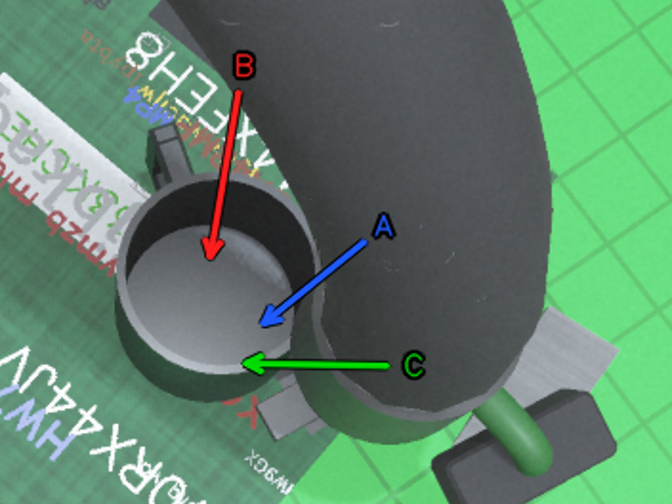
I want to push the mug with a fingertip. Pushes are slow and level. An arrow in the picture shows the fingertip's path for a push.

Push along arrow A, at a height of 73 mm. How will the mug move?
It slides, and turns clockwise by about 35° (seen from above).
